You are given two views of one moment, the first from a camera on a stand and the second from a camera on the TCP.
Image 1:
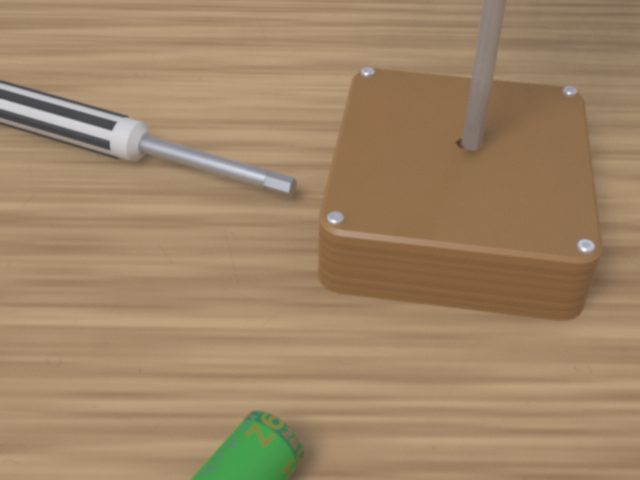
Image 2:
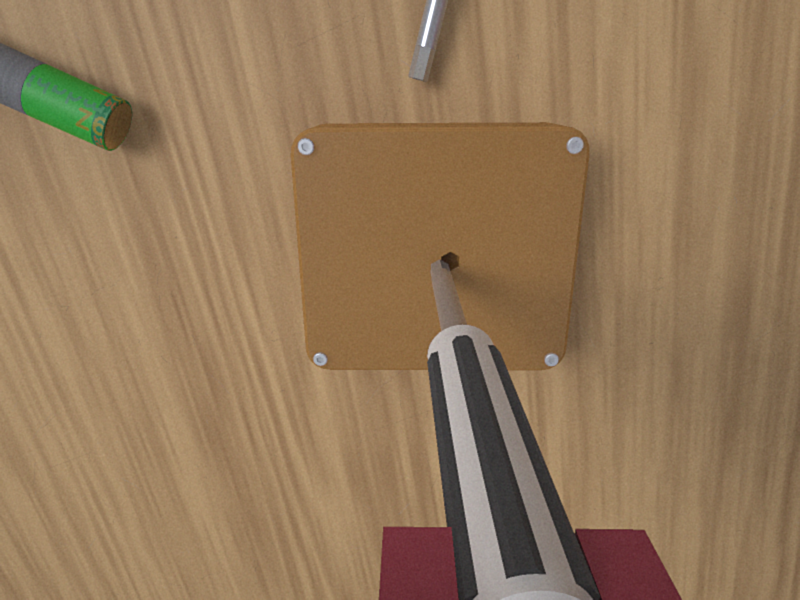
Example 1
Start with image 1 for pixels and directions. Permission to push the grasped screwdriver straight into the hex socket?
Not yet. Move the grasped screwdriver 2.1 mm left and 3.6 mm away from the camera. Then slide it straight in.
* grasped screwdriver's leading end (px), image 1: (471, 146)
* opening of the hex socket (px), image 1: (465, 143)
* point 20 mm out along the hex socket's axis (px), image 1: (473, 92)
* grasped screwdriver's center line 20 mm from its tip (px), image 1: (479, 94)
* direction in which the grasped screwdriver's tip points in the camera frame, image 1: [-0.02, 0.75, 0.66]
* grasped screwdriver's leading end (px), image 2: (439, 268)
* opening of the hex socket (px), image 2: (450, 261)
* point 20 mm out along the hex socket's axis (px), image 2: (455, 281)
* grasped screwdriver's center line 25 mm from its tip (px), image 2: (445, 294)
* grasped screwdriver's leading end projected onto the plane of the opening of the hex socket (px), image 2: (439, 267)
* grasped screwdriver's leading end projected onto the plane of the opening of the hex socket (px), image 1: (470, 150)
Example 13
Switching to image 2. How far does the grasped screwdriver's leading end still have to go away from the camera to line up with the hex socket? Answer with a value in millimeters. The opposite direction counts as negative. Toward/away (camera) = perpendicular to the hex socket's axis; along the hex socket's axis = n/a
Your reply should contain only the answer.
-1.0
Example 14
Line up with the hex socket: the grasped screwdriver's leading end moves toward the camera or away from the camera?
toward
